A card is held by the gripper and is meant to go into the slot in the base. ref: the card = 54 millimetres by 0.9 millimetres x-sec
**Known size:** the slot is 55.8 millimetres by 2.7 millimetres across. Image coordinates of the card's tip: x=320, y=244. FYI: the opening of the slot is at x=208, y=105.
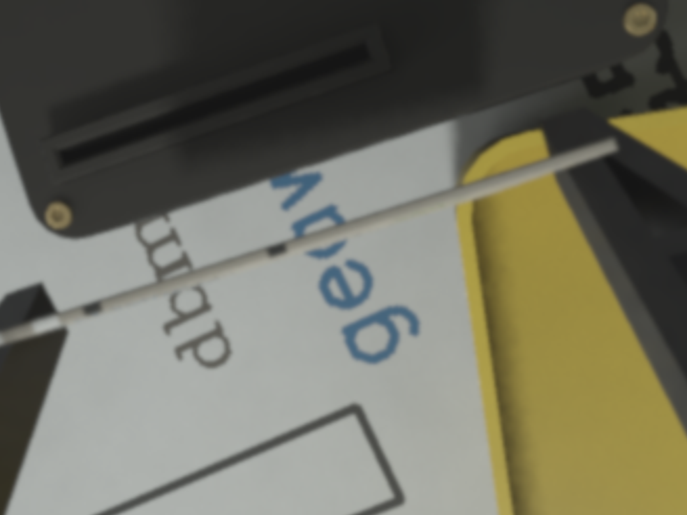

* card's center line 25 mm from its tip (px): x=308, y=246
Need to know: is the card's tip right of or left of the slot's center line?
right
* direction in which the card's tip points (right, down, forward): [0.13, 0.01, 0.99]
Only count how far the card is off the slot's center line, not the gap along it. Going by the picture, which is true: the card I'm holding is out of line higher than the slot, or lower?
lower
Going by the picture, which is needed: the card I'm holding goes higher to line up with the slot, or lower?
higher
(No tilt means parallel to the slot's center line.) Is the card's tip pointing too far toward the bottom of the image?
Yes
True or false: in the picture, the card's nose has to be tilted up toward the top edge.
True
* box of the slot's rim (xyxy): [56, 41, 370, 164]
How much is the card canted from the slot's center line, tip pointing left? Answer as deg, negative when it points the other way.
3.1
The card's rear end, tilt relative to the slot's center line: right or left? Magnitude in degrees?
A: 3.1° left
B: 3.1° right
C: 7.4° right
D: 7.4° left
B
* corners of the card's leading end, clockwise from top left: x=164, y=290, x=481, y=190, x=483, y=196, x=165, y=296
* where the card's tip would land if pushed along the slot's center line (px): x=328, y=236
